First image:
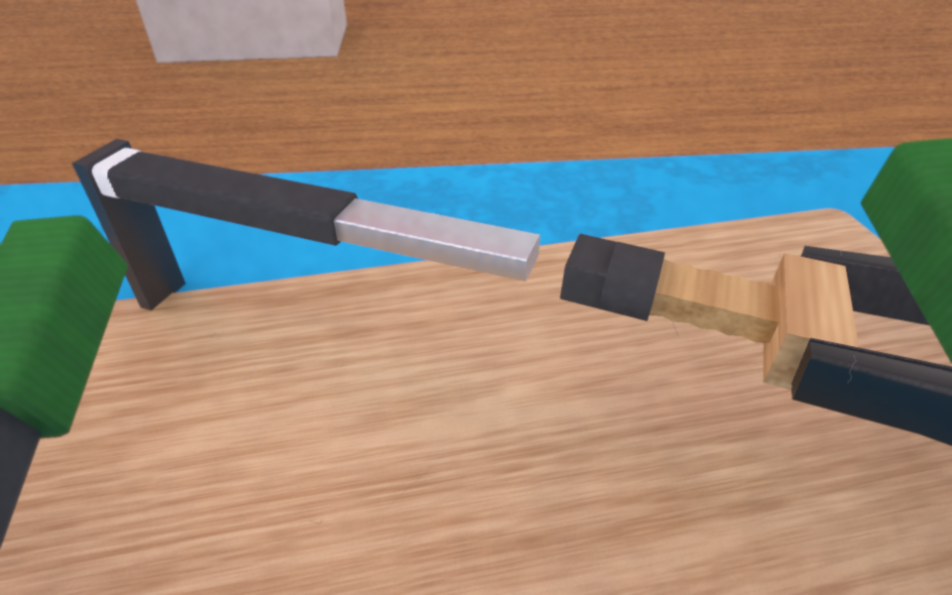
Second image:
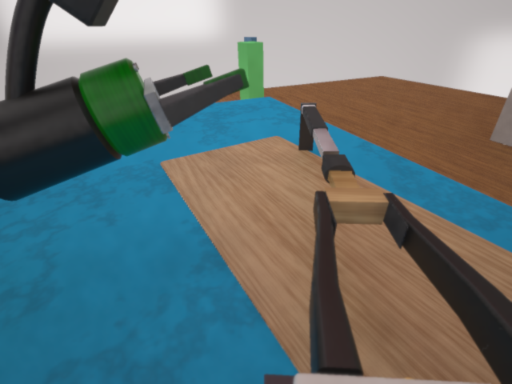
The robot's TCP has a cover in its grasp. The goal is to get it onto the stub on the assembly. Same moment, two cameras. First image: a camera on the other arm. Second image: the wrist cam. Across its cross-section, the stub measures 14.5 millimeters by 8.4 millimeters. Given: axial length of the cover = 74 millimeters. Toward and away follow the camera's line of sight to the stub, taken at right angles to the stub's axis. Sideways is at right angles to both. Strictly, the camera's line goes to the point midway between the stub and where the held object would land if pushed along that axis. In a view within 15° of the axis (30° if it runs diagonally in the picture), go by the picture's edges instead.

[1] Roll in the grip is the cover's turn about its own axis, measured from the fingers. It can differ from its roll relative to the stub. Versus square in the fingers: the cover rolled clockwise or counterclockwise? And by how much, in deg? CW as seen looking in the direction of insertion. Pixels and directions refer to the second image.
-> 0°
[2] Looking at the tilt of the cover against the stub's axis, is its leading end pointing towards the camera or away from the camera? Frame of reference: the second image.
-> Towards
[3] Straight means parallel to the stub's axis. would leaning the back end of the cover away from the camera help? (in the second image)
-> no
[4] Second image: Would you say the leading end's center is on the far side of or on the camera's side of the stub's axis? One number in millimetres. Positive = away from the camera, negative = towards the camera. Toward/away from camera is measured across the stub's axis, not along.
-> 0.0
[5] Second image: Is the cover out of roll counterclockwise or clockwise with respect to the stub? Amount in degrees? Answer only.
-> 2° clockwise
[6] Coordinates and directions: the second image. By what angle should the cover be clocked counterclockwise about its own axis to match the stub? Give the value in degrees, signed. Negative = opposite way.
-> 2
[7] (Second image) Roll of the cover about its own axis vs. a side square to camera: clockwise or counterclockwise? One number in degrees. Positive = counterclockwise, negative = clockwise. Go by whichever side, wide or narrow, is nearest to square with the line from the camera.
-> -28
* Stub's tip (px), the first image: x=532, y=257
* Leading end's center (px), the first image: x=569, y=265
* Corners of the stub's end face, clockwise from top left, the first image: x=540, y=233, x=538, y=255, x=525, y=282, x=526, y=260
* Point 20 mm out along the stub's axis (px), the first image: x=598, y=271
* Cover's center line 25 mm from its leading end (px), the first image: x=653, y=285
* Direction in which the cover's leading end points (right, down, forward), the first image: [-0.94, -0.25, 0.25]
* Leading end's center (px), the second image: x=333, y=160
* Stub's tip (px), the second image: x=330, y=155
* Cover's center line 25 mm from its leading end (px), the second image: x=339, y=175
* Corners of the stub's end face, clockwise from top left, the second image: x=323, y=151, x=339, y=151, x=338, y=159, x=322, y=160
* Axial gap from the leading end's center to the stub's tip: 11.4 mm
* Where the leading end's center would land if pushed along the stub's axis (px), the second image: x=330, y=155
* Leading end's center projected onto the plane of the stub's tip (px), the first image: x=532, y=257
